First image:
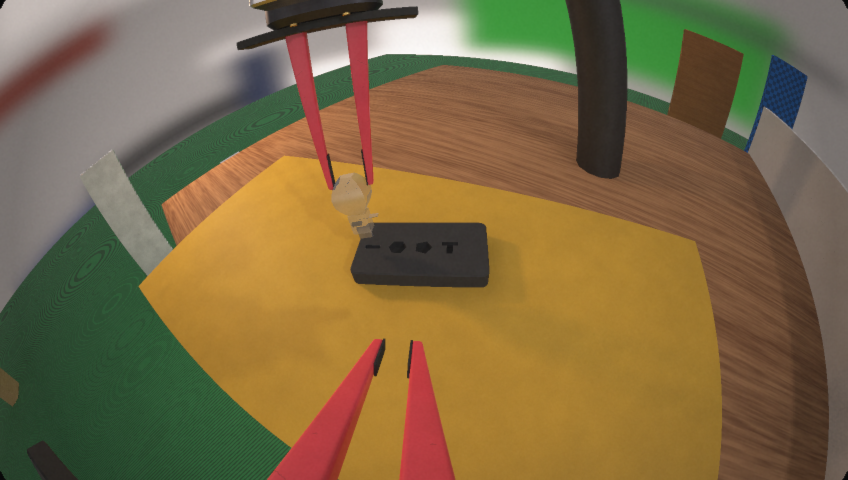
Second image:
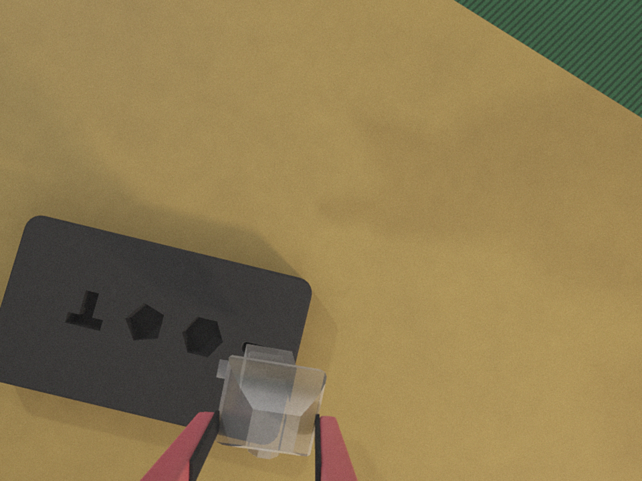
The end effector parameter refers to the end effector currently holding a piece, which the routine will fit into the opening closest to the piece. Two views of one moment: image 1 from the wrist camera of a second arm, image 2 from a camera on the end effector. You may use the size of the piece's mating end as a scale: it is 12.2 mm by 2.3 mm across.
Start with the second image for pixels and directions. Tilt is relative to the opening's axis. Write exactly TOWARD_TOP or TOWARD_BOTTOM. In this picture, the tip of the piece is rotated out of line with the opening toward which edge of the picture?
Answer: TOWARD_TOP
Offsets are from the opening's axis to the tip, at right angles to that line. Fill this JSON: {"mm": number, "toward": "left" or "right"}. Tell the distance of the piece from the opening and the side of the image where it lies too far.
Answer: {"mm": 3.0, "toward": "right"}
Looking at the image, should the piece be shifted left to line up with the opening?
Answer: Yes
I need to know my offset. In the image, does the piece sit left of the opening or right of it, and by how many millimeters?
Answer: Right of it, 3.0 mm
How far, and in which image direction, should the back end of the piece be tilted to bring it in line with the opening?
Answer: 5° to the left
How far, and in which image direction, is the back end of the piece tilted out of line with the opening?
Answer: 5° to the right
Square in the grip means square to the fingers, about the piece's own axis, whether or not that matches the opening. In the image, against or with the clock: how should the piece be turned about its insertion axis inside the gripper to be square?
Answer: against the clock
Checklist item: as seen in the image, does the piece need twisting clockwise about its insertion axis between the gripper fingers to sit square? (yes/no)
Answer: No
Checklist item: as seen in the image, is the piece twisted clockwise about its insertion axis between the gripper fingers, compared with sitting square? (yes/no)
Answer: Yes
